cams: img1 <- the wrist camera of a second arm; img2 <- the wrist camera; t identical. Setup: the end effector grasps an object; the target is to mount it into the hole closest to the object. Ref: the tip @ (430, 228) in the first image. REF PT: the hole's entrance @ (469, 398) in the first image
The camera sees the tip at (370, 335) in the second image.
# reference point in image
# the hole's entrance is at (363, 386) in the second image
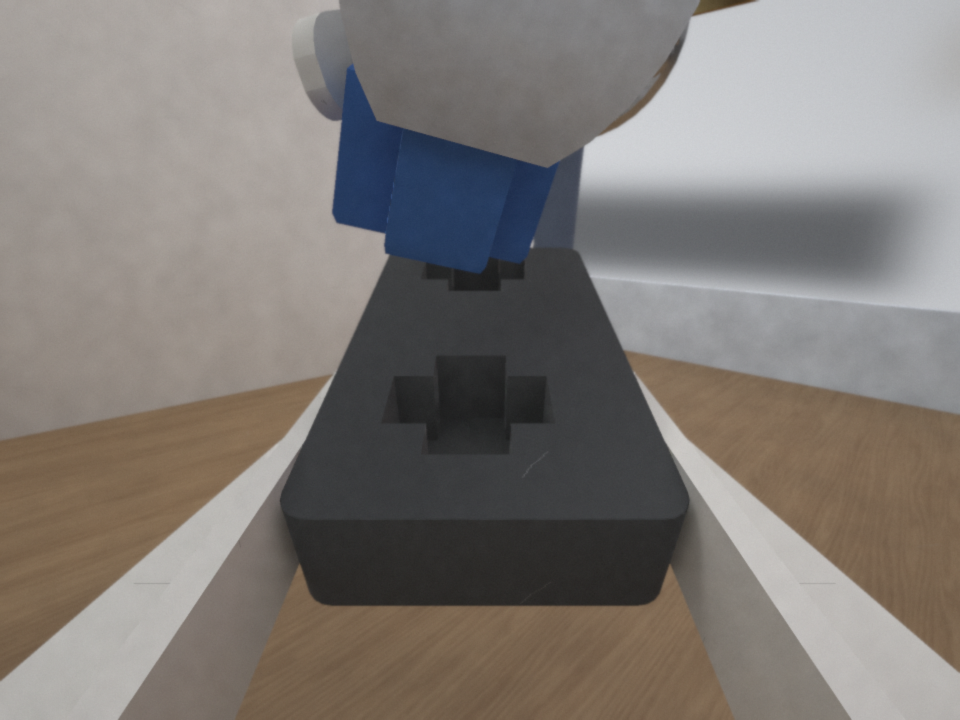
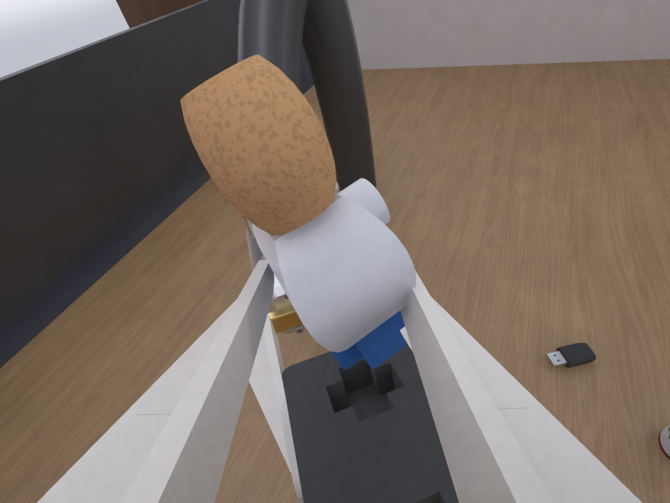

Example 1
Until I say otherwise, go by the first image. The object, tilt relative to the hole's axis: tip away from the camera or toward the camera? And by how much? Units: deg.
away, 2°
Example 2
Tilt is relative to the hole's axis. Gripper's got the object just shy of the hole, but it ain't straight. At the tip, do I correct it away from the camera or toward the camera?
Toward
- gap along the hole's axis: 30.3 mm
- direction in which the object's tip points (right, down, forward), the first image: [-0.27, 0.80, 0.54]
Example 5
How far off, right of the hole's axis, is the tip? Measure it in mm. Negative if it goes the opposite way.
-5.6
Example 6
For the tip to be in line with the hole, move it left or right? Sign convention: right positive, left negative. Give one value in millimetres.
+5.6
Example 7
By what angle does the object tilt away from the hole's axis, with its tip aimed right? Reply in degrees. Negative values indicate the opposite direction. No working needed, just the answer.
-15
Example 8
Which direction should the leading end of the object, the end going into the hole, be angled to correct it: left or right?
right
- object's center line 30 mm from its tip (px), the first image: (477, 16)
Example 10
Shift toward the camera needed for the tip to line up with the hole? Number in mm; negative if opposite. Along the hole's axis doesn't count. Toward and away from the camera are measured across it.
+7.1
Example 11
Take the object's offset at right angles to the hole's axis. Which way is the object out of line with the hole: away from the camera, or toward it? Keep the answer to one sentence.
It is out of line away from the camera.
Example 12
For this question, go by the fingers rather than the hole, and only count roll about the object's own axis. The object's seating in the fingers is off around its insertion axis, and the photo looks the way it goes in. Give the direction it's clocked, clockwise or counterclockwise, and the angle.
counterclockwise, 23°
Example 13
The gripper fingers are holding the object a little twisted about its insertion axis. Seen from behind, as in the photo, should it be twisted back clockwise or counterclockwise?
Clockwise
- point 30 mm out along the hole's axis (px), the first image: (465, 243)
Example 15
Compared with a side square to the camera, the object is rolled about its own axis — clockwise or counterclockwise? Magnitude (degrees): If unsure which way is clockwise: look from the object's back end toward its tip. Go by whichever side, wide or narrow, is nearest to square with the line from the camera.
counterclockwise, 6°
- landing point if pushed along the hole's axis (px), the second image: (382, 392)
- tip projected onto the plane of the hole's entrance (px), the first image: (439, 378)
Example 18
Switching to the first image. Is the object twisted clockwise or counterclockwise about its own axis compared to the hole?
counterclockwise
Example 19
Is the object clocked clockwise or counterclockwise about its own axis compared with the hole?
counterclockwise
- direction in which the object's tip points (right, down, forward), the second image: [0.45, 0.77, 0.45]
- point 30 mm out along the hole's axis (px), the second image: (350, 331)
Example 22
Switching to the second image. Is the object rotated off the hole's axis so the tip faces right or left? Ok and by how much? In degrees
right, 15°
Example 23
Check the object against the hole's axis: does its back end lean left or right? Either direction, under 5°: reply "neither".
left
